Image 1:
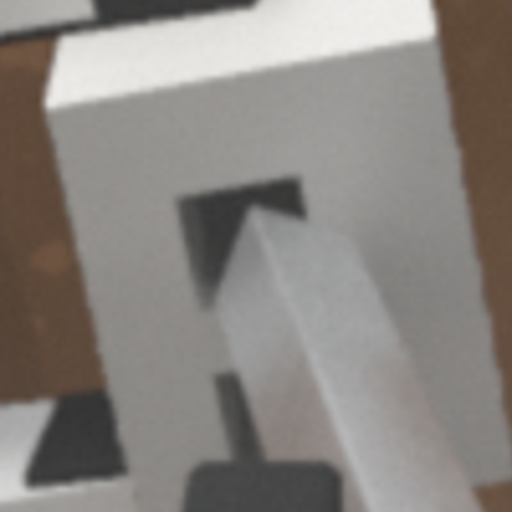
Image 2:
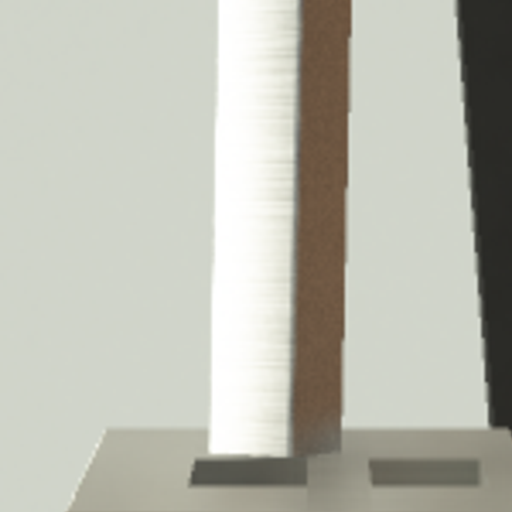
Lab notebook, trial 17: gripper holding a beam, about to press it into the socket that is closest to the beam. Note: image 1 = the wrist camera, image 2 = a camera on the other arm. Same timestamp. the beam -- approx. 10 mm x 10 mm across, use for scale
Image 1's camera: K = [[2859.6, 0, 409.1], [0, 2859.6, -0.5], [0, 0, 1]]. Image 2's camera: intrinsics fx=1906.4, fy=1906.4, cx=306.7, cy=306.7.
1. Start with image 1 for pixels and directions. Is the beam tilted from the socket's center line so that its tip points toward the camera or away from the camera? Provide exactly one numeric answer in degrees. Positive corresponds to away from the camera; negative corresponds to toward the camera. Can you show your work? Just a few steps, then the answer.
Tip at [283, 270]
30 mm back along its center line: [338, 407]
If it were straight, that would be at [286, 410]
The difference has a component of 1.3 px toward the camera
At about 11.52 px/mm, that's 1.3 / 11.52 = 0.1 mm
Its rear end leans asin(0.1 / 30) = 0° that way
Answer: 0

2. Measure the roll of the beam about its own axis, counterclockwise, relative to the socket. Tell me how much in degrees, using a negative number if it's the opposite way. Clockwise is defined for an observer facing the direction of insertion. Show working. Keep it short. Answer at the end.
Across its tip, its midline runs from [231, 256] to [334, 285]
Matched to the socket, that would run from [229, 283] to [337, 258]
So it's rolled about 31° clockwise
Answer: -31

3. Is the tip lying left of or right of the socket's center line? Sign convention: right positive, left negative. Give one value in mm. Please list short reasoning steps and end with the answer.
Tip at [283, 270], socket at [249, 244]
Gap along the axis ≈ 1.5 mm
Pushed straight in, it lands at [283, 264]
Its miss has a component of 34.3 px right
Scale that way ≈ 11.1 px/mm
Offset = 34.3 / 11.1 = 3.1 mm
Answer: 3.1

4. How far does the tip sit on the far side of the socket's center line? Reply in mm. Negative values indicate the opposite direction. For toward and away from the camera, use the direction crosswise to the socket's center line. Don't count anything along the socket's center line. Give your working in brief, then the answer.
Image 1: tip at [283, 270], socket at [249, 244]
Image 2: tip at [275, 451], socket at [249, 471]
Let g be the gap along the axis, d the offset away from image 1's camera, and s the offset to the right in image 1
s ≈ 3.1 mm
In image 1 it looks 2.4 mm out along the axis: 0.36 g + 0.93 d - 0.02 s = 2.4
In image 2 it looks 2.0 mm out along the axis: 0.97 g - 0.05 d + 0.23 s = 2.0
Solving: g = 1.4 mm, d = 2.1 mm
Answer: 2.1

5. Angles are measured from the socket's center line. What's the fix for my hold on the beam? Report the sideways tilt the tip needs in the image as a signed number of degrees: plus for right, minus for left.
8°

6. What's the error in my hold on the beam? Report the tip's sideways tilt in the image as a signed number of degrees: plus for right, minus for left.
-8°
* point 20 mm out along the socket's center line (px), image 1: [247, 331]
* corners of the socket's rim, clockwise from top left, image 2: [195, 458], [307, 458], [307, 486], [188, 486]
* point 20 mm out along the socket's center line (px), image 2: [248, 270]
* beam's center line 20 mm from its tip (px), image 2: [280, 250]
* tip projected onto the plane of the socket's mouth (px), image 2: [275, 465]

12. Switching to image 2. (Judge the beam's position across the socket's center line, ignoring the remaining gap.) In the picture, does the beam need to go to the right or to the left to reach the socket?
It needs to go to the left.

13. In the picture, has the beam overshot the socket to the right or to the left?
It has overshot to the right.

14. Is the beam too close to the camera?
No.
